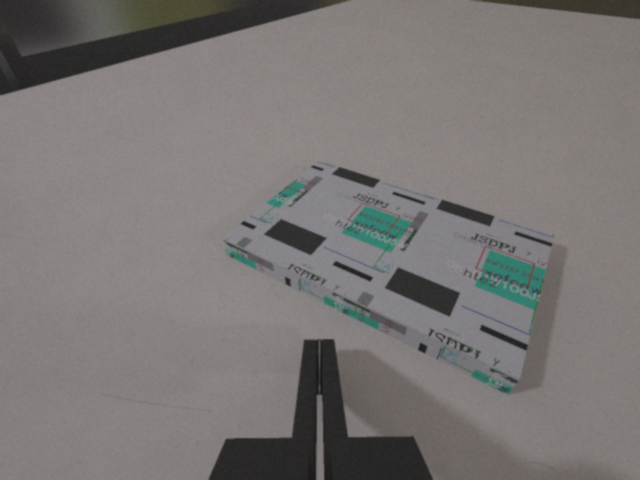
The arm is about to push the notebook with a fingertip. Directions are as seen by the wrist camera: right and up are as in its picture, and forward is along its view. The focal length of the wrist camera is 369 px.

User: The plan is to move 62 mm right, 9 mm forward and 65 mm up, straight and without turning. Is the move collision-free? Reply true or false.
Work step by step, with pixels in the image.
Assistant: Path of the gripper's tip: [319, 357] to [472, 190]
Height above the table: 7 mm to 49 mm
Nothing is in the way.
Answer: true

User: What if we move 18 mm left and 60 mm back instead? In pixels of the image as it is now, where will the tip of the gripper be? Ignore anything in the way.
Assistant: [238, 444]
